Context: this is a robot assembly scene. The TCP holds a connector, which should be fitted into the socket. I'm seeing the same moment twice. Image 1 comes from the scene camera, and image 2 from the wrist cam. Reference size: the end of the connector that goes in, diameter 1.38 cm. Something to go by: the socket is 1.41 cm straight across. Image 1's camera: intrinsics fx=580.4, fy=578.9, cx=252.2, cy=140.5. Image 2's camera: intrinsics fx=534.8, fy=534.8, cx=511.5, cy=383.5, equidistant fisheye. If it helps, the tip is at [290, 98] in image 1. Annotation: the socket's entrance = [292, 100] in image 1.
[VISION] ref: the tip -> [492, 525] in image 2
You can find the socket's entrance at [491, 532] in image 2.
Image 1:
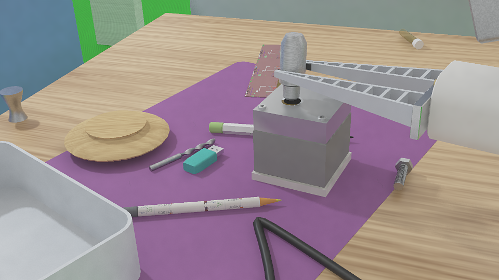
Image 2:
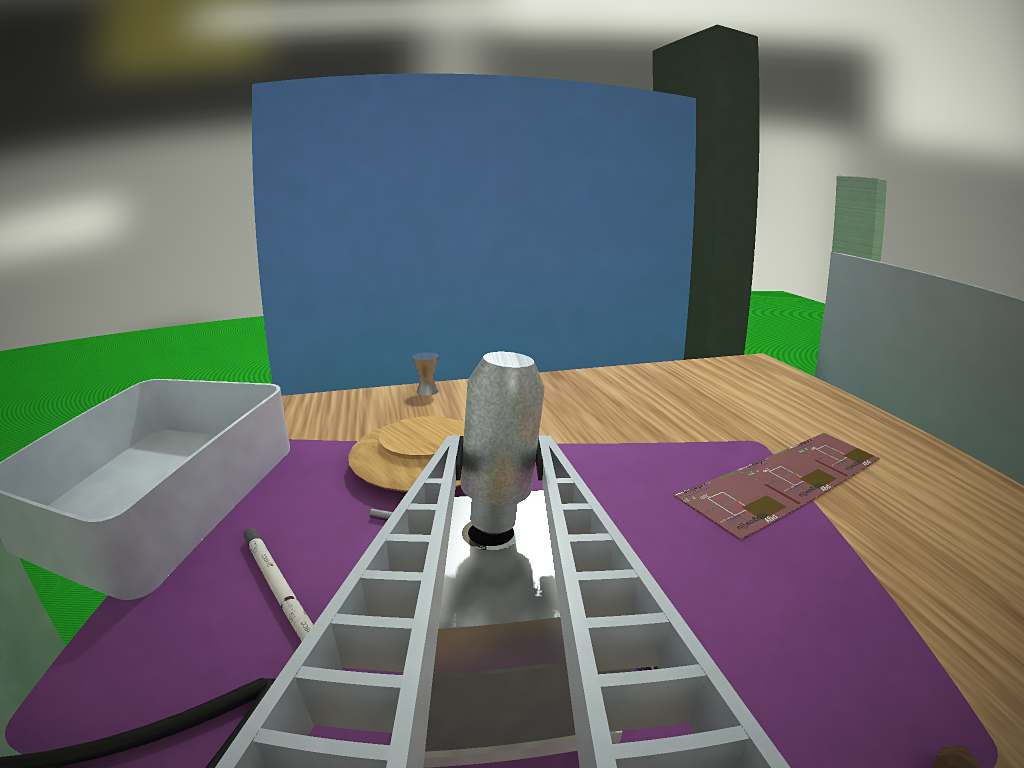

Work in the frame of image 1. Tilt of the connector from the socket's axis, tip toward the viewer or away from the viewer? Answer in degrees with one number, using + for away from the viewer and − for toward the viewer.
-5
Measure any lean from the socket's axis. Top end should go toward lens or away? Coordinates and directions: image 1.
toward
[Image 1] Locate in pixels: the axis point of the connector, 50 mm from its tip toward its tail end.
[294, 37]
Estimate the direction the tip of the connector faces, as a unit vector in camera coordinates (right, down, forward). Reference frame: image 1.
[-0.02, 0.91, 0.41]
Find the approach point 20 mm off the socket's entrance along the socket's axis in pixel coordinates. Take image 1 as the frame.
[292, 77]
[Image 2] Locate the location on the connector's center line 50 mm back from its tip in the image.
[507, 369]
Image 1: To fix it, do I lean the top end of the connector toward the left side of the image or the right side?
Left side
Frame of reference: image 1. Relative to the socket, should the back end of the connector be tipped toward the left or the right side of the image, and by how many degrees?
Toward the left side, 3 degrees
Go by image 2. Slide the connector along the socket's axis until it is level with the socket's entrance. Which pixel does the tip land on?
[492, 529]
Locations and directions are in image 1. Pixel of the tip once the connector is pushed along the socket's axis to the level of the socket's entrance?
[290, 100]
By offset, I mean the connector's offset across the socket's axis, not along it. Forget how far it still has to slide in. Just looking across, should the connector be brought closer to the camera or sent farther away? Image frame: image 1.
closer
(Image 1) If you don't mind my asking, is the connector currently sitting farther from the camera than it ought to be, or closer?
farther
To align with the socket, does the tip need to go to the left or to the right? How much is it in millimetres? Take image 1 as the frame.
Right, 1.1 mm
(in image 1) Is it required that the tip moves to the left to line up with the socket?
No
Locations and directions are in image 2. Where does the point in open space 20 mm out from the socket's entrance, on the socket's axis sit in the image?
[489, 475]
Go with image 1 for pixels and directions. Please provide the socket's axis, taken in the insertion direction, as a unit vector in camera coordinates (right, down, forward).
[0.03, 0.87, 0.48]
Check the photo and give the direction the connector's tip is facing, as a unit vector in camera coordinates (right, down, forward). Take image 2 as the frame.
[-0.10, 0.94, 0.33]
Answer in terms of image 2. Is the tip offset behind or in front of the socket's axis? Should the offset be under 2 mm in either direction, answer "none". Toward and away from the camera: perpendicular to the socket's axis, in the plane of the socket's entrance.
none
